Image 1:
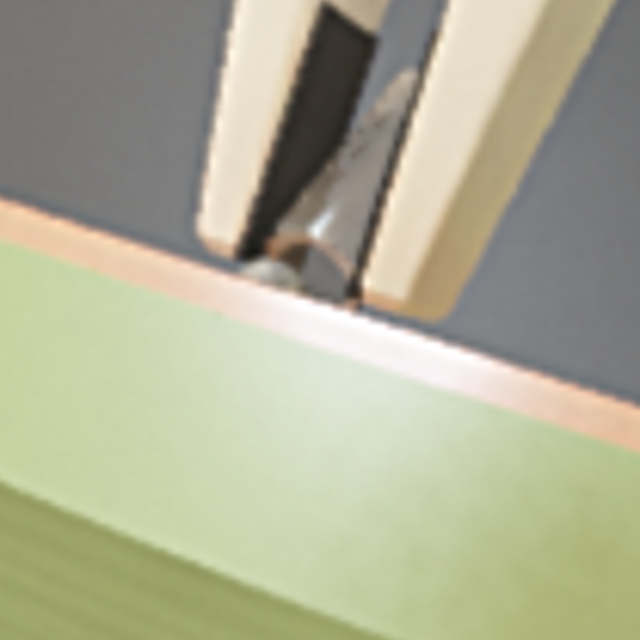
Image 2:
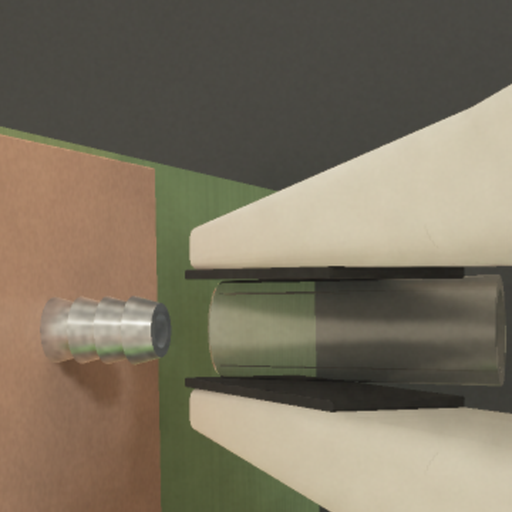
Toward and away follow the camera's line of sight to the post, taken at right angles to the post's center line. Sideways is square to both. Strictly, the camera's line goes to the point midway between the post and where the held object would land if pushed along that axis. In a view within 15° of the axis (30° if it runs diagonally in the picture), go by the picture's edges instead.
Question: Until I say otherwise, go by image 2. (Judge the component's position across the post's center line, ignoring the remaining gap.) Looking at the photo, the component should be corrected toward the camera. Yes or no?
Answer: Yes
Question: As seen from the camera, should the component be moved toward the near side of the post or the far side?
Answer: near
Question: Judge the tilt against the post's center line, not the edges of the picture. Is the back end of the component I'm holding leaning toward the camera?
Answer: No.
